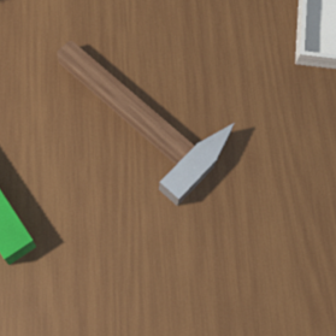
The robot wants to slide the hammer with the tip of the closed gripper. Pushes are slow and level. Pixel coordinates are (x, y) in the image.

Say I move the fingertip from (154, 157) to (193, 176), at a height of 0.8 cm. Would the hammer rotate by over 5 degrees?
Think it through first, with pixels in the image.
In the image, it goes mostly right.
The center of mass is at (186, 159).
The push's line passes below the center of mass.
Pushing right, below the center of mass, turns it counterclockwise.
Answer: Yes.
